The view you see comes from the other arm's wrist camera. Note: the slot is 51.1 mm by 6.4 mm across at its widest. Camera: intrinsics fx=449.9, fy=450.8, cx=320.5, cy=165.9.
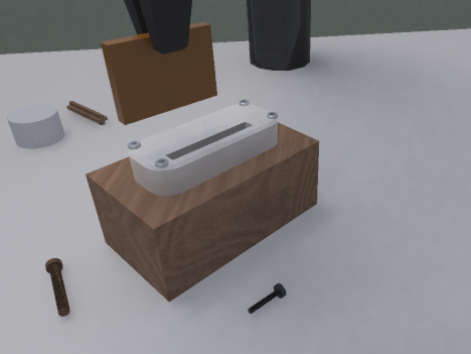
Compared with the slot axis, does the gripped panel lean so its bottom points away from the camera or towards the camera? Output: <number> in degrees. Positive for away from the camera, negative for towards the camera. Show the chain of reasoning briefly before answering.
If it were straight, the gripped panel would be seen about 66° from end-on
It's seen about 66° from end-on
Its tail end leans 66 - 66 = 0°
=> 0
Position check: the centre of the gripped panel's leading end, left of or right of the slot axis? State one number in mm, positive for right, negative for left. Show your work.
Bottom at (171, 107), slot at (211, 139)
Gap along the axis ≈ 18.1 mm
Pushed straight in, it lands at (176, 139)
Its miss has a component of 35.4 px left
Scale that way ≈ 2.0 px/mm
Offset = 35.4 / 2.0 = 17.7 mm
=> -17.7
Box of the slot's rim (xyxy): [165, 121, 253, 160]
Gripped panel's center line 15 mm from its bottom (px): (166, 78)
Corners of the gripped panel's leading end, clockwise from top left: (118, 121), (210, 92), (217, 95), (124, 125)
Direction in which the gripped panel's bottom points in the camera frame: [-0.03, 0.85, 0.53]
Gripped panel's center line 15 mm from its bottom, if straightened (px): (166, 78)
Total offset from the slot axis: 18.1 mm
